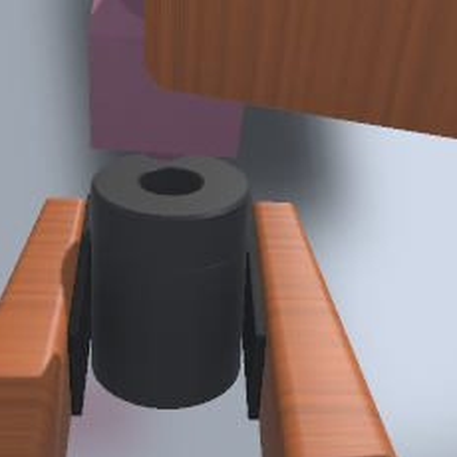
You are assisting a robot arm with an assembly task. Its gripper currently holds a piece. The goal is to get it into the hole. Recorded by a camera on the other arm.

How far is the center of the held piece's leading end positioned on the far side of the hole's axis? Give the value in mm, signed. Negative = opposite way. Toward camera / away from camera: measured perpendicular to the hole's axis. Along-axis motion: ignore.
-4.9
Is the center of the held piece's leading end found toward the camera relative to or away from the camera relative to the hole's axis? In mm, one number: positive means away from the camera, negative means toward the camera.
-4.9
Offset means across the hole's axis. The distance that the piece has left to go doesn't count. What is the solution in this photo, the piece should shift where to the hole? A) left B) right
B
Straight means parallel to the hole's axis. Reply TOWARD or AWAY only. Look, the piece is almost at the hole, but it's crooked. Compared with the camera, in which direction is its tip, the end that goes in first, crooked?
AWAY
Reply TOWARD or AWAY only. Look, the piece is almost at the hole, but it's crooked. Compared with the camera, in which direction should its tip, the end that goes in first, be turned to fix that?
TOWARD
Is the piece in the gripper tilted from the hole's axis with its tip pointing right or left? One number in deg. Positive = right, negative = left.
-1
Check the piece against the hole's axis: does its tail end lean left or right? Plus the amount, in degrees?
1 deg right
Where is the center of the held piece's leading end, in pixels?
(164, 136)
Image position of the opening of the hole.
(170, 180)
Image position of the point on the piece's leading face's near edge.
(163, 162)
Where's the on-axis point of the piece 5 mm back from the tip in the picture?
(166, 103)
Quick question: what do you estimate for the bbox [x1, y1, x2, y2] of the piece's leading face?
[131, 111, 198, 162]
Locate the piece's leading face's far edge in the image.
(166, 111)
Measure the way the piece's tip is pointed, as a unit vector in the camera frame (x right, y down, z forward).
[-0.05, 0.71, 0.70]
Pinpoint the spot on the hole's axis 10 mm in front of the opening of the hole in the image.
(173, 97)
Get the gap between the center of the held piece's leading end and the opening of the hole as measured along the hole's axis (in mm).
7.4
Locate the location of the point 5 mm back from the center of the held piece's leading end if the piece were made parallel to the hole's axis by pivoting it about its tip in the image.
(166, 91)
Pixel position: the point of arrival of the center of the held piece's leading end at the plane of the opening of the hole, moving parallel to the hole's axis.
(163, 199)
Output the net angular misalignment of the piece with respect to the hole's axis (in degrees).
26
